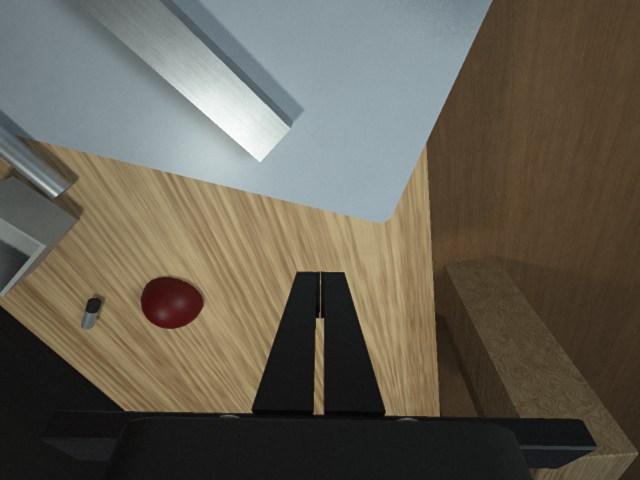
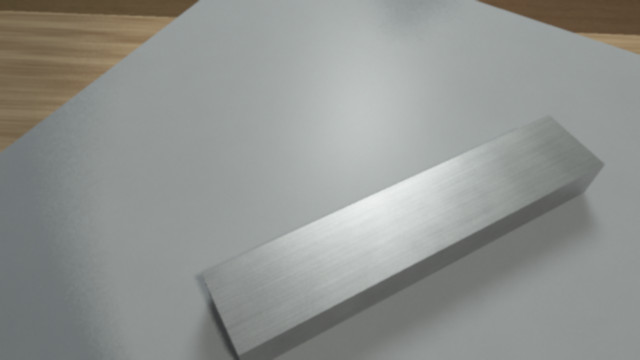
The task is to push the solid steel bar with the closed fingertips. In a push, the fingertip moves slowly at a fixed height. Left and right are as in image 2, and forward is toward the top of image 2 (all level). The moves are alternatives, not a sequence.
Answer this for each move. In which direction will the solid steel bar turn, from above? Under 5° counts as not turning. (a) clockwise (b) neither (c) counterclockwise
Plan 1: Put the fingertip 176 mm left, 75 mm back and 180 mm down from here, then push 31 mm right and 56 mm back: c
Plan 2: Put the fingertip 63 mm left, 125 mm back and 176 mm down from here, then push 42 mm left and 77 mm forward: c
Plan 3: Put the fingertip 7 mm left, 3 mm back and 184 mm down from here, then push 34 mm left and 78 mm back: a
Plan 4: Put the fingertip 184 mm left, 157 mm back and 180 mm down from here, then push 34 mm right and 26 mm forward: b
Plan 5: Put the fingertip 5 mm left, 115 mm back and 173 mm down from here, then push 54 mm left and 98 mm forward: c
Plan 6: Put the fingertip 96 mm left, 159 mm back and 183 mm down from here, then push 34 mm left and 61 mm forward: a
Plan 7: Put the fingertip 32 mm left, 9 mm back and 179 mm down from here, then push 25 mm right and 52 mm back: a
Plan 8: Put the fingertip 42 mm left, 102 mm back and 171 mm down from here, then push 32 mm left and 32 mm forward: c
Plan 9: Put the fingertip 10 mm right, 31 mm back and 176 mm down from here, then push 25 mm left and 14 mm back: b
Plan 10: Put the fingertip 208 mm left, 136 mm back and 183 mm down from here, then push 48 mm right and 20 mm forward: b
